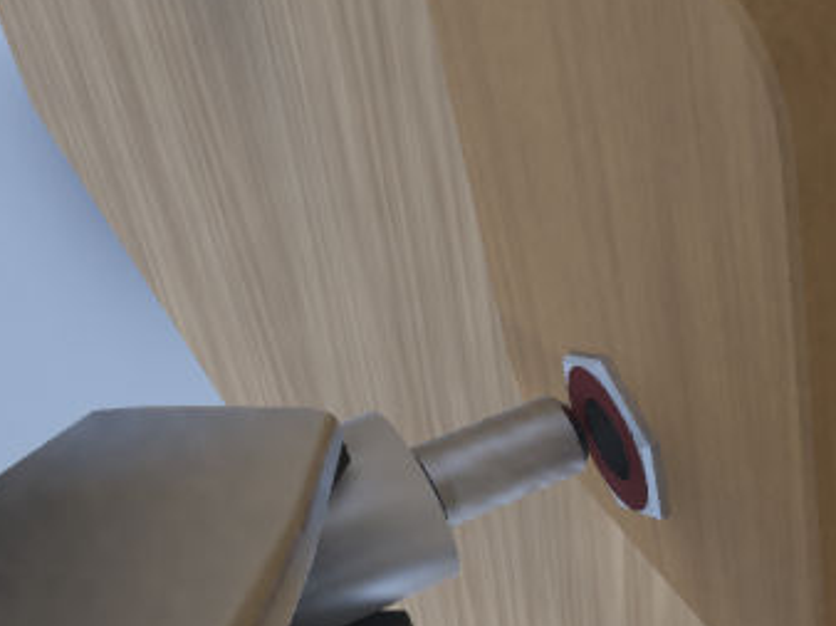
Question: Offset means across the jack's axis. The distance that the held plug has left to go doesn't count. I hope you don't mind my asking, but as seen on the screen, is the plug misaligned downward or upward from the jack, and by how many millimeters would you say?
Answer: Upward, 1 mm

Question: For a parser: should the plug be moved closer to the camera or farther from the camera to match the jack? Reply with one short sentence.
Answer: It should be moved closer to the camera.

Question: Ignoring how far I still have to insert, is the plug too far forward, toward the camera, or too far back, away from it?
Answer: It's too far back.

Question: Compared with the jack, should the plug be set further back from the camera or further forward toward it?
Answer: Further forward
